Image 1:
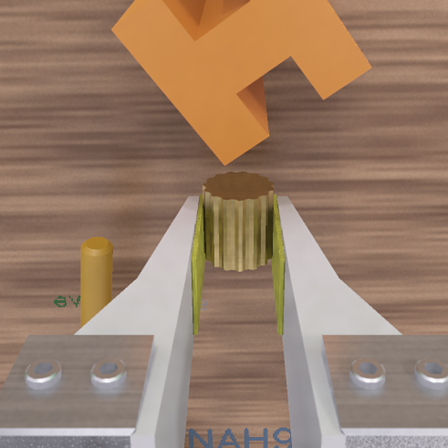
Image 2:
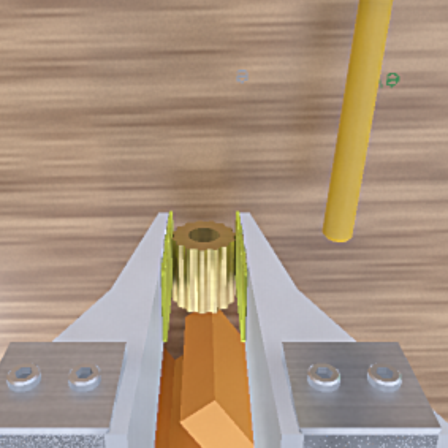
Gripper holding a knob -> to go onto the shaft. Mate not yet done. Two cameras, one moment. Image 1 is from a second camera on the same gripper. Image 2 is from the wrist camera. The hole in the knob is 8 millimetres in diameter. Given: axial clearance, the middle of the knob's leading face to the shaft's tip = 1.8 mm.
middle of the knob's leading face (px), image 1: (238, 252)
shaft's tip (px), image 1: (97, 242)
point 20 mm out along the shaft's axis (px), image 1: (98, 169)
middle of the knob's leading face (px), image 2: (203, 234)
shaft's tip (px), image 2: (336, 237)
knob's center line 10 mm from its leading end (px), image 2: (203, 269)
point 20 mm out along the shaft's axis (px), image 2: (324, 307)
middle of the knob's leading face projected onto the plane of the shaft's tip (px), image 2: (204, 228)
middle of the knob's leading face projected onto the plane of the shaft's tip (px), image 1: (237, 259)
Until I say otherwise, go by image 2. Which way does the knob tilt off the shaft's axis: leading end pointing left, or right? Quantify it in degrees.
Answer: 5 degrees left
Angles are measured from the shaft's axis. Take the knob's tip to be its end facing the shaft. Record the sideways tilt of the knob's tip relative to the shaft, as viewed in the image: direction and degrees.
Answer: Left, 5°
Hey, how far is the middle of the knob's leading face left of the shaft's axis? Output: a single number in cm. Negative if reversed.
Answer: 3.35
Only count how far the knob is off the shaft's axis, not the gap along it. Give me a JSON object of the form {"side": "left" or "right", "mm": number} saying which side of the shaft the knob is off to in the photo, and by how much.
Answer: {"side": "left", "mm": 33.5}
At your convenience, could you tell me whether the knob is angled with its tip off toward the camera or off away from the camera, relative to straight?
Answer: Toward
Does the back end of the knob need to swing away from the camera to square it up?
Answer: No
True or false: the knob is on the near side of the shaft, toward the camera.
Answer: True
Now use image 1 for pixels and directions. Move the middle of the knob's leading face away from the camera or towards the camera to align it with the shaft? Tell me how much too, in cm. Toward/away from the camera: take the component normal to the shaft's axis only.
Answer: 0.42 cm away
